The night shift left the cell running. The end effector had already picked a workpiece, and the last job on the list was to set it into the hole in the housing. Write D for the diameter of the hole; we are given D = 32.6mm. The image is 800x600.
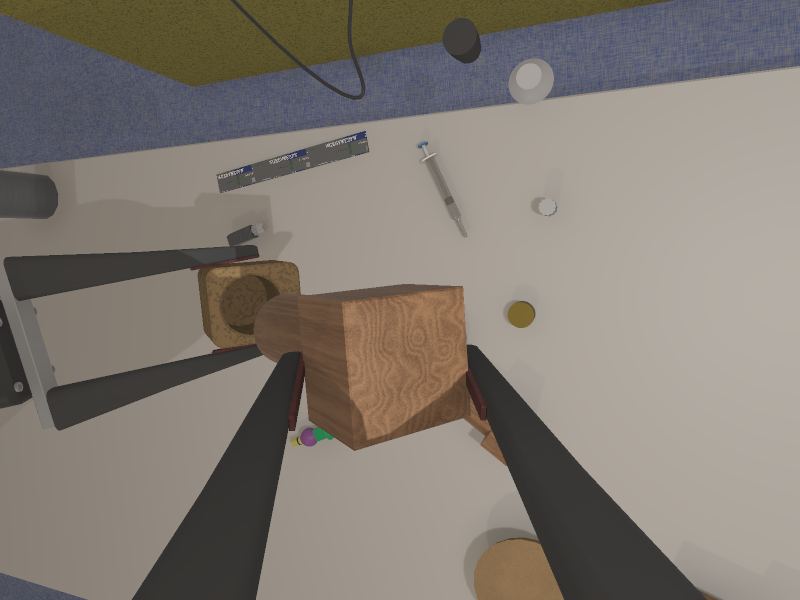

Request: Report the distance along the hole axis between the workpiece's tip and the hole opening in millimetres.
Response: Unclear from nearly end-on: probably 57 to 87 mm. A look from the side would help.
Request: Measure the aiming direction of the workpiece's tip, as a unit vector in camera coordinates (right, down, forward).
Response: [-0.53, -0.05, 0.85]
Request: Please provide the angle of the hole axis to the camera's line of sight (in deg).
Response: 14
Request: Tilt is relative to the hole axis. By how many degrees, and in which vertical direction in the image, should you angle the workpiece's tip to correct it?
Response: 3° up
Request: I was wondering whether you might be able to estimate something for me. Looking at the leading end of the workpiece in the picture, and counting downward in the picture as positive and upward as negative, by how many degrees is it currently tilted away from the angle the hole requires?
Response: +3°
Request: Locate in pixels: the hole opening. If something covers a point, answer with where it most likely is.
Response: [253, 305]
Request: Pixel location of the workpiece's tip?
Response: [289, 328]
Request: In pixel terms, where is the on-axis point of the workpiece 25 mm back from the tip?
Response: [311, 335]
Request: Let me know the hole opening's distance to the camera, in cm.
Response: 28.6 cm
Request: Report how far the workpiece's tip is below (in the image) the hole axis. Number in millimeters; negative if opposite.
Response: 2.1
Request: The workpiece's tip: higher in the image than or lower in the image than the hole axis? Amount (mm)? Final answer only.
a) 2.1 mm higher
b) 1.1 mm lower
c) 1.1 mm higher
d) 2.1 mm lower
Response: d
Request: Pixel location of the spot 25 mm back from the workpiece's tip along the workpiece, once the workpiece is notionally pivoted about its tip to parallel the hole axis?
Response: [308, 338]
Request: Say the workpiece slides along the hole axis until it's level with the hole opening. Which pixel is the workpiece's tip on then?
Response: [252, 309]
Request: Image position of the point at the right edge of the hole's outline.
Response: [282, 303]
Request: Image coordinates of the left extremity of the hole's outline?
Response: [221, 307]
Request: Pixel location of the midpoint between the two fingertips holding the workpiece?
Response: [381, 352]
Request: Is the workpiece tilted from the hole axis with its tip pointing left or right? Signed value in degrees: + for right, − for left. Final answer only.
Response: -3
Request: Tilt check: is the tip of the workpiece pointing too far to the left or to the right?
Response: left
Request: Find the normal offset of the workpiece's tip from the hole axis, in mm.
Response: 2.1
